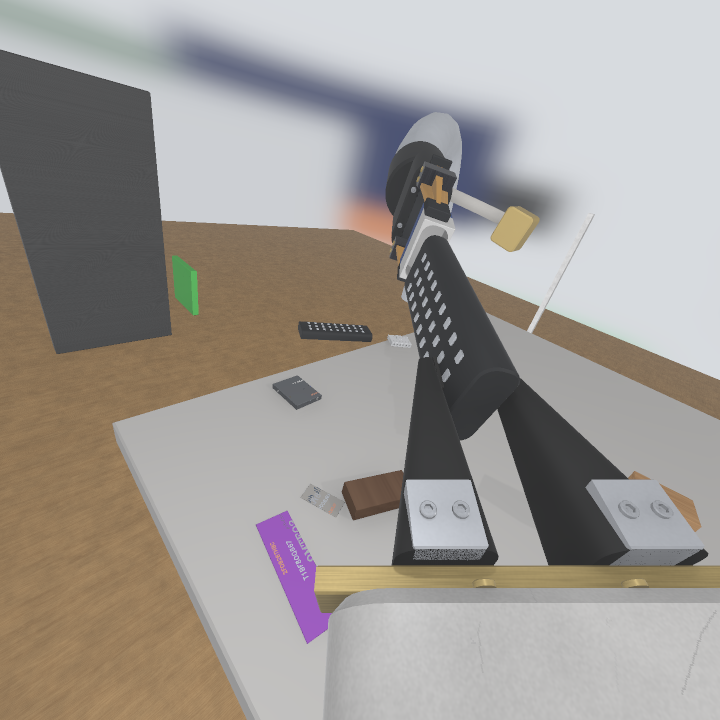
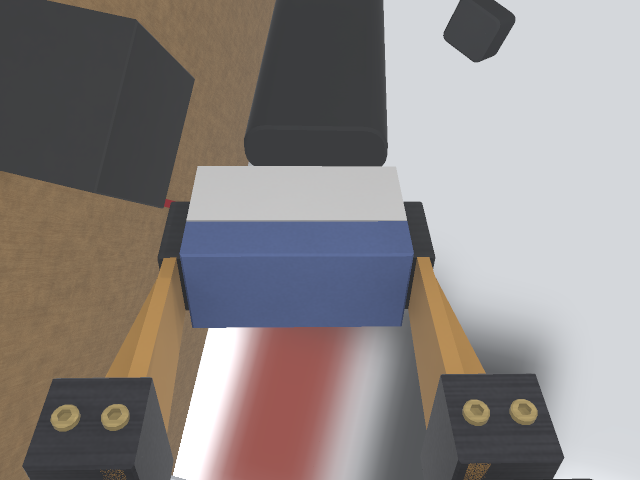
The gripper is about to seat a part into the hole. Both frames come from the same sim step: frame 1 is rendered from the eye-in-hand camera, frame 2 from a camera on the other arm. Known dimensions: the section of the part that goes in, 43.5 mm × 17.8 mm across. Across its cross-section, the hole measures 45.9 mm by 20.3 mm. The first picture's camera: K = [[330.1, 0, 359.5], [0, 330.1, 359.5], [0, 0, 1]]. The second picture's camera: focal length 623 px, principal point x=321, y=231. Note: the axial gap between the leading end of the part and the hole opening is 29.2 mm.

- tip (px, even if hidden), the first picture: x=425, y=265
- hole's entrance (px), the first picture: x=425, y=255
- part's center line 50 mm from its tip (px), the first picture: x=438, y=303
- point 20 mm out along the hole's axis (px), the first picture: x=426, y=267
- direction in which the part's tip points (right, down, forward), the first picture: [0.00, -0.65, 0.76]
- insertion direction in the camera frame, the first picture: [0.11, -0.69, 0.72]
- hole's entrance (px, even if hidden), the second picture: x=297, y=202
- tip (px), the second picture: x=315, y=151
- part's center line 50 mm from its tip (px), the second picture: x=324, y=63
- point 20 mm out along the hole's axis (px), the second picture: x=297, y=159
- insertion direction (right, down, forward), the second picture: [0.03, 0.66, -0.75]
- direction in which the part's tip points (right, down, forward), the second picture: [-0.05, 0.72, -0.69]
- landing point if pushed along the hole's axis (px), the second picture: x=317, y=213
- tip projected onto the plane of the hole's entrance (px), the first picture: x=424, y=247
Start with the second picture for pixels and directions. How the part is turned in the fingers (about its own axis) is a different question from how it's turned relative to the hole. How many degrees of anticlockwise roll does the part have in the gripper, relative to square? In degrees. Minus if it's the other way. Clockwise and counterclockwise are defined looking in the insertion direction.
-19.1
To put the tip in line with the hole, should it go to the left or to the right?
left
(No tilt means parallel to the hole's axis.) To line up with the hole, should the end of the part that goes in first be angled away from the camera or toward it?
toward
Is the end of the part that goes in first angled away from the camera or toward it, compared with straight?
away
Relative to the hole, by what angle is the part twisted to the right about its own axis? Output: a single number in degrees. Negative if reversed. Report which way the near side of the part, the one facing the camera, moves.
-2.5
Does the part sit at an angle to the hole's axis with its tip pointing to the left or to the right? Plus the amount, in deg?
left, 4.9°
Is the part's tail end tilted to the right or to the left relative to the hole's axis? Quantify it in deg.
right, 4.9°
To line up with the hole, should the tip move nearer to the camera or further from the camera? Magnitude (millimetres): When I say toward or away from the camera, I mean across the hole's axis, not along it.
nearer, 3.9 mm
